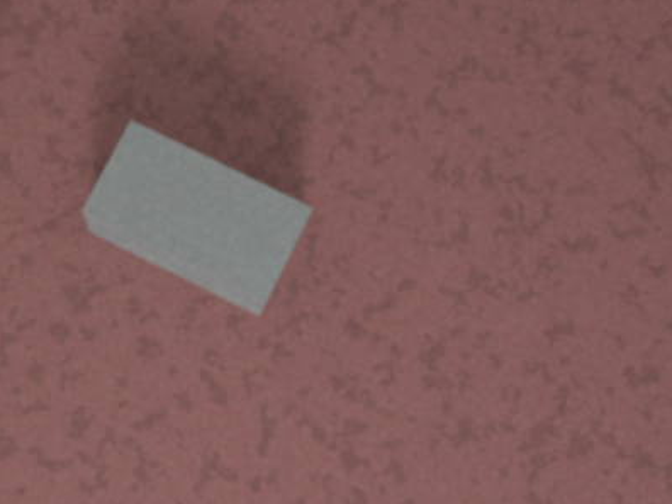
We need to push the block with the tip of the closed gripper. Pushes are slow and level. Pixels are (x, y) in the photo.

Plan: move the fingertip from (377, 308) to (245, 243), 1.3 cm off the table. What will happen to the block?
It slides along with almost no turn.
